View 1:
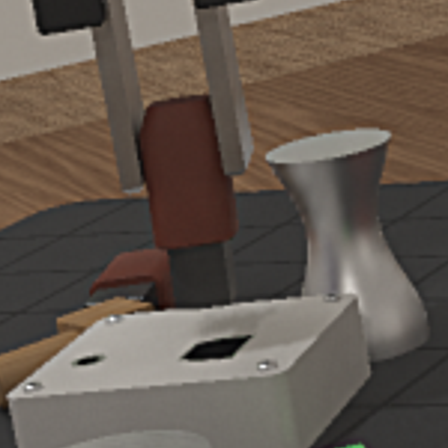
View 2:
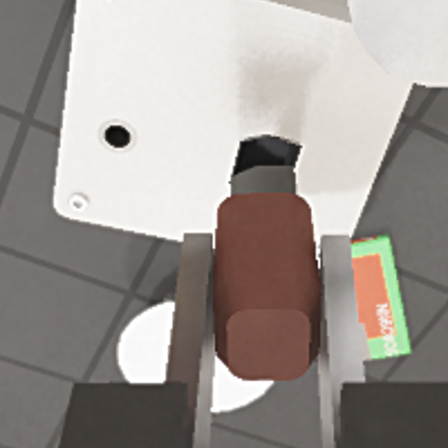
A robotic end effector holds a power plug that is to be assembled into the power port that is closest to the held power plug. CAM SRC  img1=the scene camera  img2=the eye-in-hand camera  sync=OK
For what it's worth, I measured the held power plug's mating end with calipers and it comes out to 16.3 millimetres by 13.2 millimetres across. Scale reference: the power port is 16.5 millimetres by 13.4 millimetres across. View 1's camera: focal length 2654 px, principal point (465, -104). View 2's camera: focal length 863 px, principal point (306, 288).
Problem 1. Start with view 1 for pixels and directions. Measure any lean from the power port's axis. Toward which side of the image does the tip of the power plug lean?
Left
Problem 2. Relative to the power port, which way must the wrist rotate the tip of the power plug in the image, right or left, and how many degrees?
Right, 2 degrees
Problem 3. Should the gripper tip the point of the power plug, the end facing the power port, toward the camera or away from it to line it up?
Away from it
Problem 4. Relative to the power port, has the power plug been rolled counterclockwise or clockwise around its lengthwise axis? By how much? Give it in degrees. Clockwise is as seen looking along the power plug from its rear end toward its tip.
counterclockwise, 15°
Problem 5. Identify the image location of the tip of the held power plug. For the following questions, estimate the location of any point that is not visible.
(206, 302)
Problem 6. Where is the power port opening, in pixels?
(215, 349)
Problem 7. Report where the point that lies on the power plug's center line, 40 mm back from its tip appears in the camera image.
(182, 134)
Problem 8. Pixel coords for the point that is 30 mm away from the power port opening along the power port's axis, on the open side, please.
(192, 226)
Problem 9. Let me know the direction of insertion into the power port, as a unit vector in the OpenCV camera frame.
[0.17, 0.98, 0.12]
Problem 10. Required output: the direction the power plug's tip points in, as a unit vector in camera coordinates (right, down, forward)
[0.14, 0.99, 0.04]
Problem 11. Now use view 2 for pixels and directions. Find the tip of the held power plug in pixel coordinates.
(262, 199)
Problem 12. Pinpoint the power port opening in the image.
(263, 169)
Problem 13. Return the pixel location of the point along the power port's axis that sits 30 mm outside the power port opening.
(261, 254)
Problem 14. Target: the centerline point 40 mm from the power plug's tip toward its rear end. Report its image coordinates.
(267, 316)
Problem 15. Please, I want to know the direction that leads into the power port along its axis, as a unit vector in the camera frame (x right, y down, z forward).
[-0.03, -0.66, 0.75]
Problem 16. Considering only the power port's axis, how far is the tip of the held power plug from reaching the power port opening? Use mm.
11.4 mm
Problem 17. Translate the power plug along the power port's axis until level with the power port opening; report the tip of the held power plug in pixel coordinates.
(263, 169)
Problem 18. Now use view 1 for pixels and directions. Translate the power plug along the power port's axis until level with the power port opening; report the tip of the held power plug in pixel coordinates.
(215, 349)
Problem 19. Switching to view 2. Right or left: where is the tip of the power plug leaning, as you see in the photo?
left
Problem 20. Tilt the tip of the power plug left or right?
Right
